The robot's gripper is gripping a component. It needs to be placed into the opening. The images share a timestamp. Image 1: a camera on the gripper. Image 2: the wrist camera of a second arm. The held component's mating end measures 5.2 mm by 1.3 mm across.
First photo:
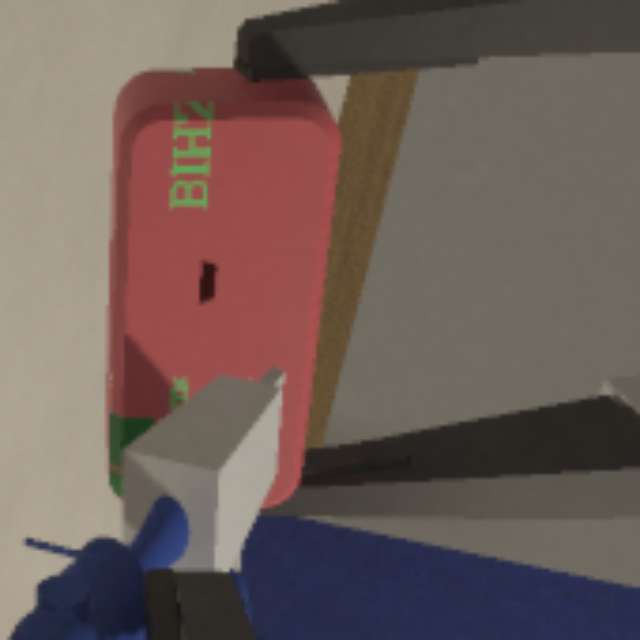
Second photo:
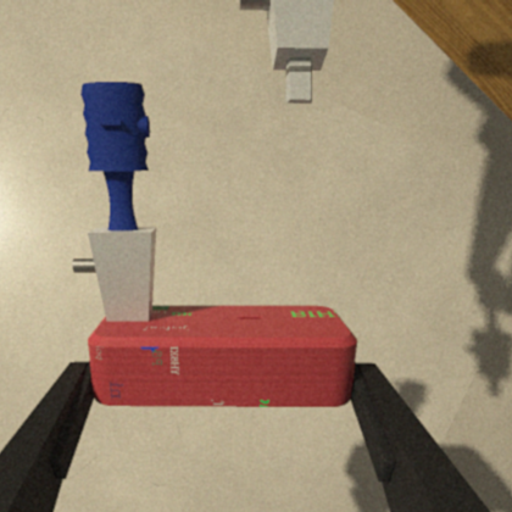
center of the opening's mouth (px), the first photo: (207, 281)
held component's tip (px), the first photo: (277, 388)
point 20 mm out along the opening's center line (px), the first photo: (223, 350)
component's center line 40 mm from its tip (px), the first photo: (119, 592)
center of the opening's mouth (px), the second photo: (249, 317)
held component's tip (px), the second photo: (299, 101)
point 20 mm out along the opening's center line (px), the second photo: (252, 232)
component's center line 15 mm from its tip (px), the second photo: (299, 30)
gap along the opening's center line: 45.8 mm
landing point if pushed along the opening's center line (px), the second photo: (286, 320)
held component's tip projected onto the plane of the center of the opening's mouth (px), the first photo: (229, 219)
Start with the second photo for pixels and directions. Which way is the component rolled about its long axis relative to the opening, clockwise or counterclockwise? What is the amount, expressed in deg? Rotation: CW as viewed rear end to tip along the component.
counterclockwise, 2°
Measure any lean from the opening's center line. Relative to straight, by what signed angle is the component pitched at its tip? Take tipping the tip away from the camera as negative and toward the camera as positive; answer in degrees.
+26°
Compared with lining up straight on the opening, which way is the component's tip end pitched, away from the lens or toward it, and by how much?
Toward the lens, 26°
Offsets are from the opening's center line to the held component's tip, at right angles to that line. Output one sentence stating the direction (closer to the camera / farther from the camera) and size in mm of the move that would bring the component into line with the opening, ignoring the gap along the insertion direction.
Move it 1.4 mm farther from the camera.
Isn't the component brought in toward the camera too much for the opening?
Yes
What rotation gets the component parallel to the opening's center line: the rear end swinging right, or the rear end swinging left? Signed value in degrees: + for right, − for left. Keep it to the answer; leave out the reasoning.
+2
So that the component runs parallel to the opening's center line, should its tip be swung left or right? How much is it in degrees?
left, 2°
